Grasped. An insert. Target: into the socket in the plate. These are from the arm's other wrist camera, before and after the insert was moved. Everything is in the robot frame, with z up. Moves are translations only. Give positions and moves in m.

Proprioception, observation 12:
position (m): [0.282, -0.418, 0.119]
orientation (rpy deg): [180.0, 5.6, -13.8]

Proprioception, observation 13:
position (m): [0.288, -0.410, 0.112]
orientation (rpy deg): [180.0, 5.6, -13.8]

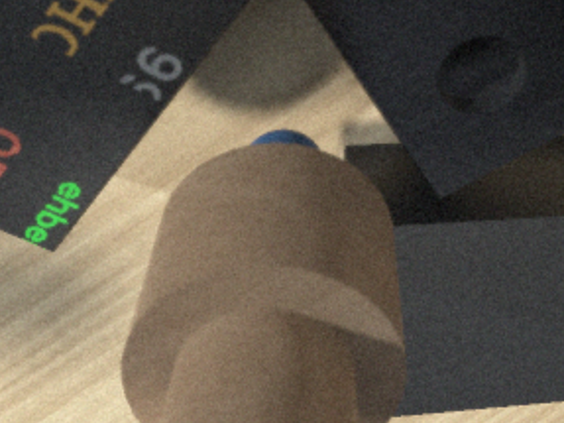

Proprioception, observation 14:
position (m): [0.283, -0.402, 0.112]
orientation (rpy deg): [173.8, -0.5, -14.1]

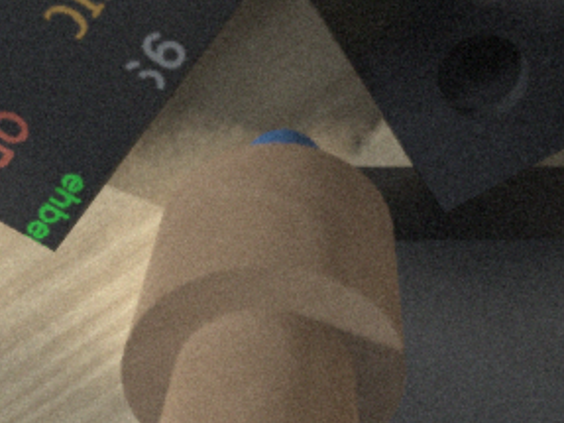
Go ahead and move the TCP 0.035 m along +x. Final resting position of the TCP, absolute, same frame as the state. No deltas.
[0.318, -0.402, 0.112]
